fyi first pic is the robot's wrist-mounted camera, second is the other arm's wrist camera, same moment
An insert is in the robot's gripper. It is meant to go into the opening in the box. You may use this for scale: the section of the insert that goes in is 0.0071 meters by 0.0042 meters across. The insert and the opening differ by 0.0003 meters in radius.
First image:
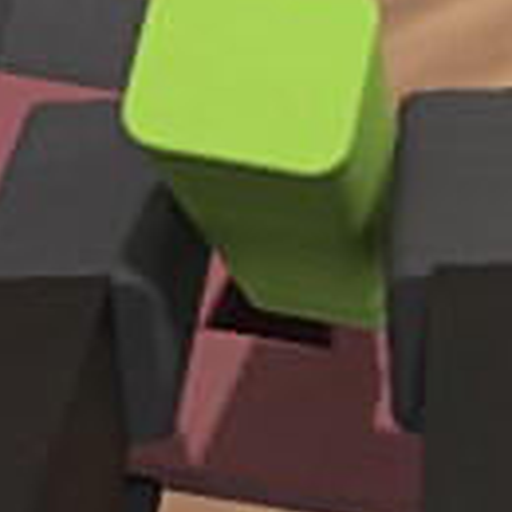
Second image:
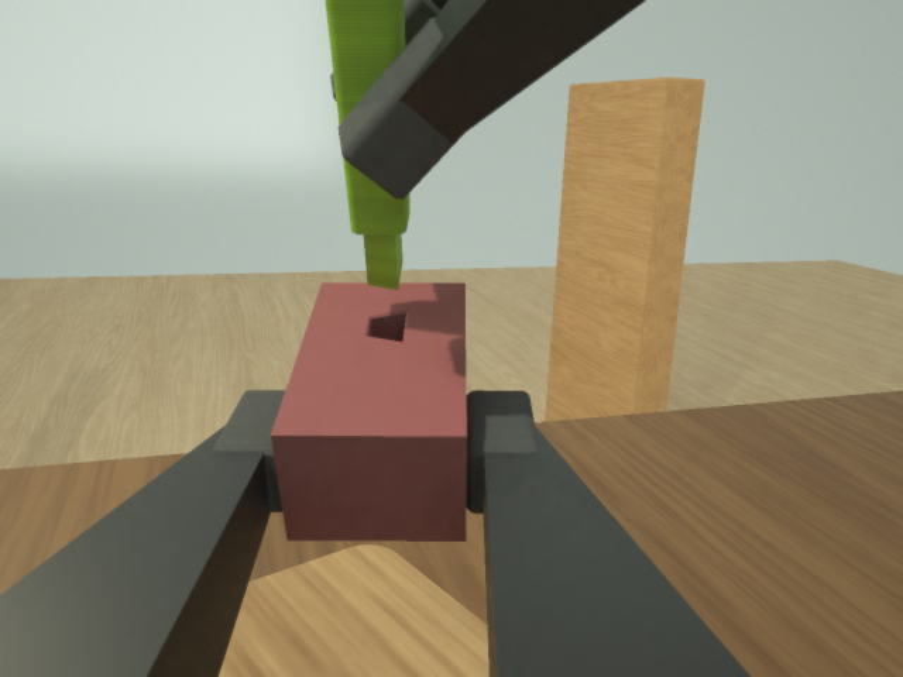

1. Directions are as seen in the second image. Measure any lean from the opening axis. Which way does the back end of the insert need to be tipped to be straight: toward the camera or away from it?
The back end needs to be tipped away from the camera.
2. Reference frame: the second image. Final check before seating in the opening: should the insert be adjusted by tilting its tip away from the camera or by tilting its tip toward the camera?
It should be adjusted by tilting its tip 5° toward the camera.
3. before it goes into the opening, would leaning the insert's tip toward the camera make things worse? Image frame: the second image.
no
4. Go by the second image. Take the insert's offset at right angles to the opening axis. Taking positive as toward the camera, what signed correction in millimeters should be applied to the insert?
+3.8 mm
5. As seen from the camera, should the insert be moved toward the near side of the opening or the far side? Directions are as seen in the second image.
near
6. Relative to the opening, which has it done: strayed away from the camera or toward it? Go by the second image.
away
